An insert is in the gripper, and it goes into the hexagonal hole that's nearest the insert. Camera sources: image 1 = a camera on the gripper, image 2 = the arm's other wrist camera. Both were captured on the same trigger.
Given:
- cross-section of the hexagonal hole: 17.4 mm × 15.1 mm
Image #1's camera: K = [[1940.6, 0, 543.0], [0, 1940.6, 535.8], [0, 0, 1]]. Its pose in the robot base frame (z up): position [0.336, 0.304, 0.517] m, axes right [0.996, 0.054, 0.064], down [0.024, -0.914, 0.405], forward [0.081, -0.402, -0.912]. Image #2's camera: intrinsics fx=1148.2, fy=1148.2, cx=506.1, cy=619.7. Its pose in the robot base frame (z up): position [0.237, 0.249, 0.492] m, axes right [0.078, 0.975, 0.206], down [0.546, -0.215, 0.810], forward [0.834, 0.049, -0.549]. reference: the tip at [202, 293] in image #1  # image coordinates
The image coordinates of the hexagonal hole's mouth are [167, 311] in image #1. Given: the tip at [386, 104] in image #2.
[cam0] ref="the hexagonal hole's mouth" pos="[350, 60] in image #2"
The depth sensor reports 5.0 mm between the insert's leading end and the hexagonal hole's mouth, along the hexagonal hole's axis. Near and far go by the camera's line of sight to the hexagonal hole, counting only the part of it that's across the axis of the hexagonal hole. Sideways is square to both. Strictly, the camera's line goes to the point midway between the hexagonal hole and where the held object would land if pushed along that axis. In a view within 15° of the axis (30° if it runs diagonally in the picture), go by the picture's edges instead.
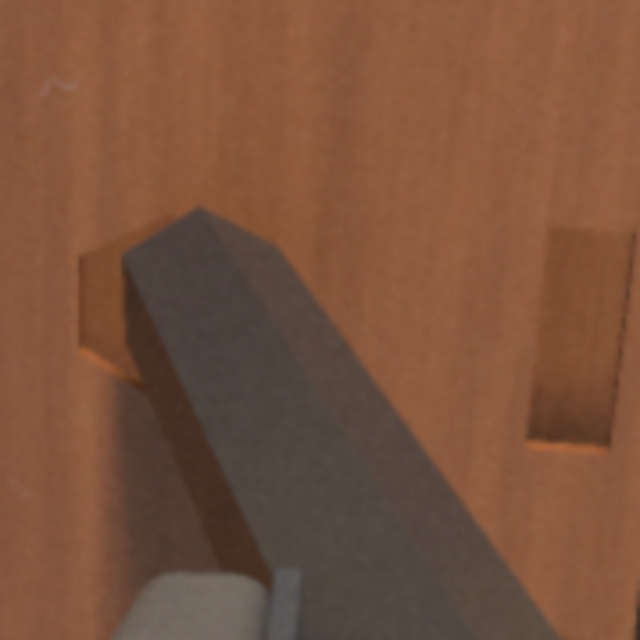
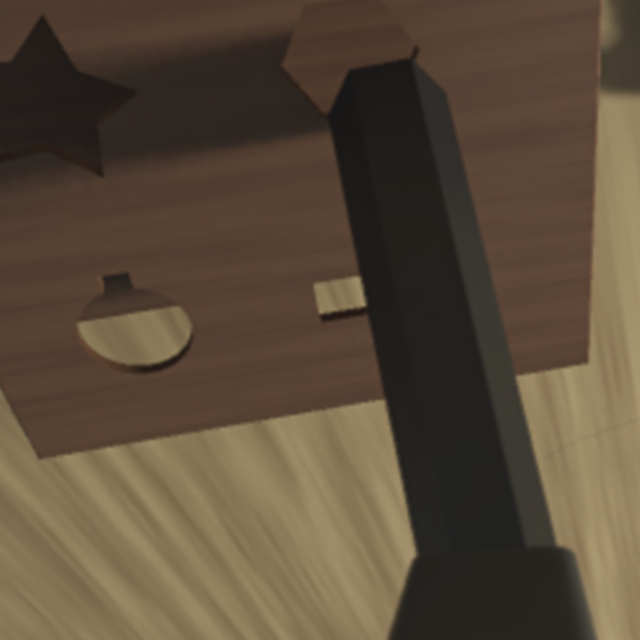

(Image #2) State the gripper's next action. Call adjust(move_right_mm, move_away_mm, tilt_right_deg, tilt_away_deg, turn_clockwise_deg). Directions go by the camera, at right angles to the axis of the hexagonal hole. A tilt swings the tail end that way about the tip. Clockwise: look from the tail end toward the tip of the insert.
adjust(-3.1, -3.7, 1, -15, 3)
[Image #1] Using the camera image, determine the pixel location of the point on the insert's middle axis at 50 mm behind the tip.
[338, 537]
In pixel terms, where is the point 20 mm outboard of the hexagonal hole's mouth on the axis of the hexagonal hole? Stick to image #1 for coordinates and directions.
[138, 389]
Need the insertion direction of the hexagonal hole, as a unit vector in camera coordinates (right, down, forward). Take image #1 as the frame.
[-0.06, -0.41, 0.91]
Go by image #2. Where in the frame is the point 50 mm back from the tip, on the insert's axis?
[466, 460]
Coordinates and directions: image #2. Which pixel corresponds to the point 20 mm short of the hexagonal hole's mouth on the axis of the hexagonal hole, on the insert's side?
[373, 155]
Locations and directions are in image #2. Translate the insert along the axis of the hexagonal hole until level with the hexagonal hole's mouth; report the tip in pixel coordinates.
[381, 81]
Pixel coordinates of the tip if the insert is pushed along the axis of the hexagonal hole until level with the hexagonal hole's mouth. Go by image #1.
[207, 276]
